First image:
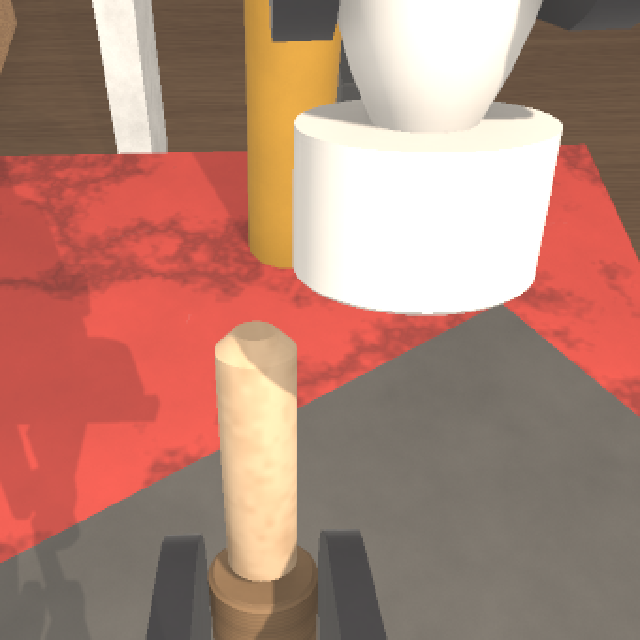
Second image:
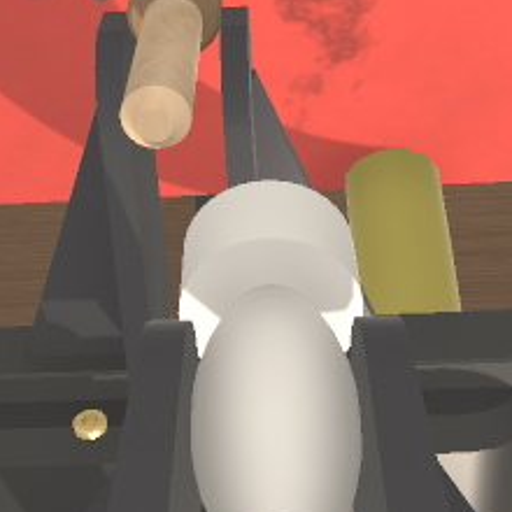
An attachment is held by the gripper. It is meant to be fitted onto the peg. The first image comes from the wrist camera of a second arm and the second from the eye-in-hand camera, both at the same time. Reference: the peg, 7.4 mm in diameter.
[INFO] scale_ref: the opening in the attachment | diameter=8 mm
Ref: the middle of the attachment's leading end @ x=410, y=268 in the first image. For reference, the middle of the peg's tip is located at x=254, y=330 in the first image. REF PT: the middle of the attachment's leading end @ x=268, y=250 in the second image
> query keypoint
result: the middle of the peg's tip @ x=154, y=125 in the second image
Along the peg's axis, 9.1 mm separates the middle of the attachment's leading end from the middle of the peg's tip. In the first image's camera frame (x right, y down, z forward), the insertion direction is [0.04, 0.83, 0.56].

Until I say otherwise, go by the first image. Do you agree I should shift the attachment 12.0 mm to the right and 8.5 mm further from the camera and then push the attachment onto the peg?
No. That move goes the wrong way. Move the attachment 12.0 mm to the left and 8.5 mm further from the camera. Then slide it straight on.
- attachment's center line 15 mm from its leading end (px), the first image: x=433, y=31
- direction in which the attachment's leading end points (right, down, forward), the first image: [0.02, 0.83, 0.55]
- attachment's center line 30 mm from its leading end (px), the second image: x=278, y=488
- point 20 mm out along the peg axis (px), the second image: x=133, y=239
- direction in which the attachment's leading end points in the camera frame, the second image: [-0.02, -0.54, 0.84]
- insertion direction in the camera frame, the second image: [0.00, -0.55, 0.84]
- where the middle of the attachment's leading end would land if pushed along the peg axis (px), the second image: x=267, y=200
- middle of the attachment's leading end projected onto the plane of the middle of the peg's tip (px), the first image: x=401, y=380
